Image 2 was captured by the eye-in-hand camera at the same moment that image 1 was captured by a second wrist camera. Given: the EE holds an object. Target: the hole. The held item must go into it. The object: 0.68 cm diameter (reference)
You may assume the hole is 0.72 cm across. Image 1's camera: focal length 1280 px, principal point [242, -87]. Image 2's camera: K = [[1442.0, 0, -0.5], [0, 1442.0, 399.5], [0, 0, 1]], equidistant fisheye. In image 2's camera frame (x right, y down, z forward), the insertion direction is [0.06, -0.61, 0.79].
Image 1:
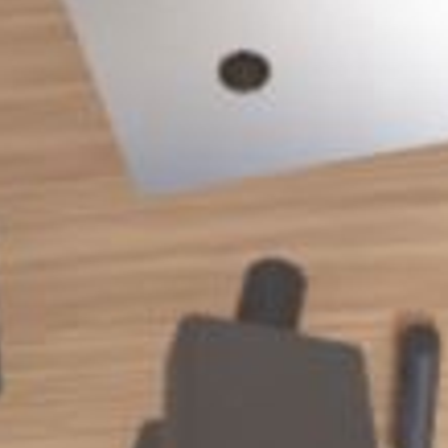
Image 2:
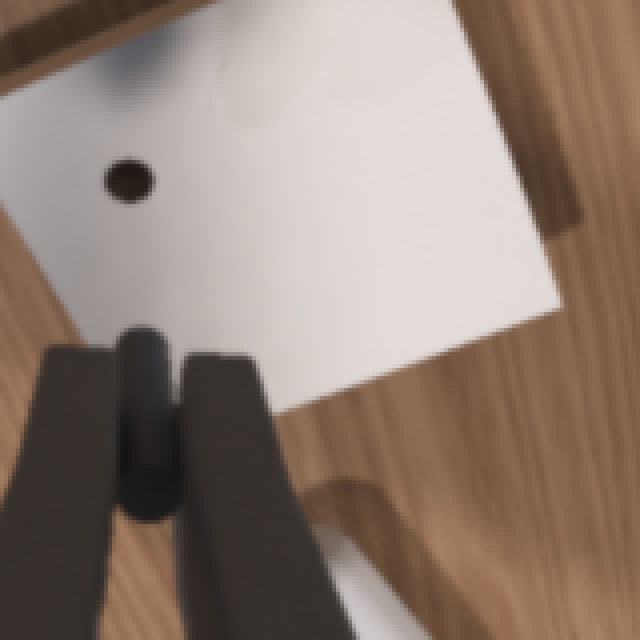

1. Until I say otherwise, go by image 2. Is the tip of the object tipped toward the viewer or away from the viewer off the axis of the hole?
Away

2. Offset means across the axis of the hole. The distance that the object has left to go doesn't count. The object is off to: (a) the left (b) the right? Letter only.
b

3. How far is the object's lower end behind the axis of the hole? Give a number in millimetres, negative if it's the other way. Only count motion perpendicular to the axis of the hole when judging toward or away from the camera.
3

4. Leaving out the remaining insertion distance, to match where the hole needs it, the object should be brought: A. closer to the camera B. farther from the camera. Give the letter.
A

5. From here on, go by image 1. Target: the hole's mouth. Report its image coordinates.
[244, 72]

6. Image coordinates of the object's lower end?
[276, 281]

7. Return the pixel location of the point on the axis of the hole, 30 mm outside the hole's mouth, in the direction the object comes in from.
[244, 238]

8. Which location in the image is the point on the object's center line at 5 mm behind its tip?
[267, 315]

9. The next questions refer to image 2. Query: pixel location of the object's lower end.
[141, 351]

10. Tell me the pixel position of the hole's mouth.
[129, 181]

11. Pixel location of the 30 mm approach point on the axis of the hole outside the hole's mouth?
[132, 299]

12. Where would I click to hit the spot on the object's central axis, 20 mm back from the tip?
[145, 426]

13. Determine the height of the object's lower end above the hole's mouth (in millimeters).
37

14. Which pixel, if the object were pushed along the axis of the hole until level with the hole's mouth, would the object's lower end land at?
[137, 200]

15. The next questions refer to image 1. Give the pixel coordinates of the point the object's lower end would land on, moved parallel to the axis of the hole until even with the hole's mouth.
[269, 69]
